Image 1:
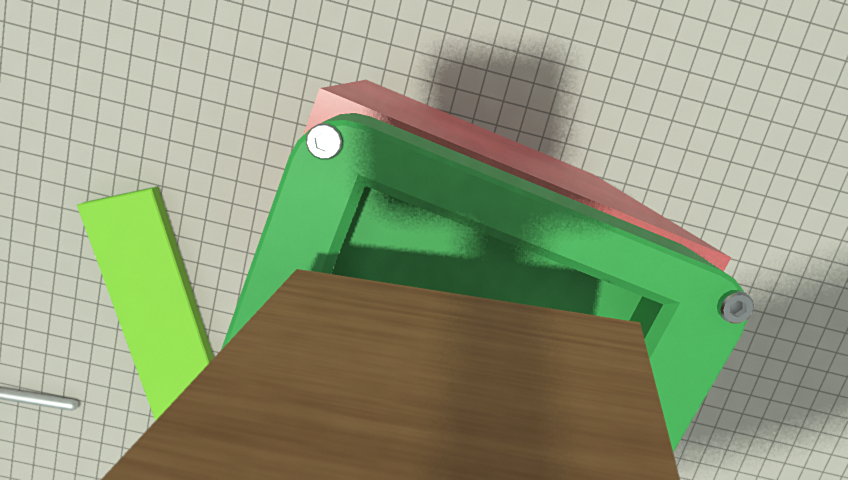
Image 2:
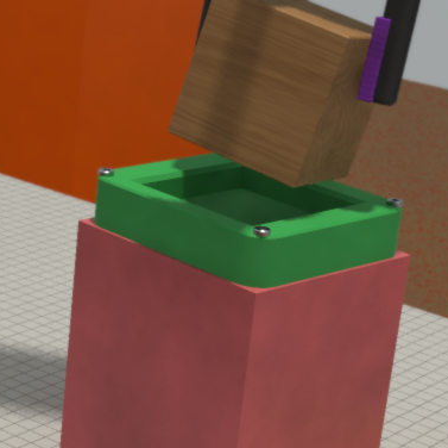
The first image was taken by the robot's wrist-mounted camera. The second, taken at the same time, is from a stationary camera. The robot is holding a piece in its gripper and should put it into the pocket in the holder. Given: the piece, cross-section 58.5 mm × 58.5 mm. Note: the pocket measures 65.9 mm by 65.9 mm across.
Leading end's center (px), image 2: (258, 155)
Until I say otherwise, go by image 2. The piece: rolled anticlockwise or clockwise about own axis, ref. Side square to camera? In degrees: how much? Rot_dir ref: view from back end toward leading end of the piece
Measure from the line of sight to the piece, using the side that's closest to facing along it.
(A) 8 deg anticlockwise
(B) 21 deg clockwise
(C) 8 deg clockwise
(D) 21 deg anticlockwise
B
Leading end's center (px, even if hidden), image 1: (446, 431)
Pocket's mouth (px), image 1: (455, 388)
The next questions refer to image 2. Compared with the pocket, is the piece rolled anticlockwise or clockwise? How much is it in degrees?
17 deg anticlockwise
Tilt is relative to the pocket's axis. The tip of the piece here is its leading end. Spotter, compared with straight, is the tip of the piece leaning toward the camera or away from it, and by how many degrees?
Toward the camera, 2°
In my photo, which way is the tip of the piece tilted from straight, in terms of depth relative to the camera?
Toward the camera
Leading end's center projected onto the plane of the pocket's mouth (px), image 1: (443, 390)
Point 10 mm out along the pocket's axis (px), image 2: (251, 167)
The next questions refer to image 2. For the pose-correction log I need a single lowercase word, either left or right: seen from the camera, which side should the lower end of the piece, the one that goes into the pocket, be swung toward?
right
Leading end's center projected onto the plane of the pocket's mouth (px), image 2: (254, 191)
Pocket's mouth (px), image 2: (248, 190)
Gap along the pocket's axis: 16 mm
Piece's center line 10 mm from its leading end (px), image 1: (437, 468)
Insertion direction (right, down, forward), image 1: [-0.01, -0.26, 0.97]
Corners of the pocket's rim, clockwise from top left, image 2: (135, 180), (244, 161), (360, 201), (252, 224)
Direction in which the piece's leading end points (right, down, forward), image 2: [-0.30, 0.89, 0.34]
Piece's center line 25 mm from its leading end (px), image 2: (279, 97)
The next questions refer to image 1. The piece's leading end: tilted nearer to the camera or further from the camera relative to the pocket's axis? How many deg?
5 deg nearer
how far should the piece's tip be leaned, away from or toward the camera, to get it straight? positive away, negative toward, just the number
+5°
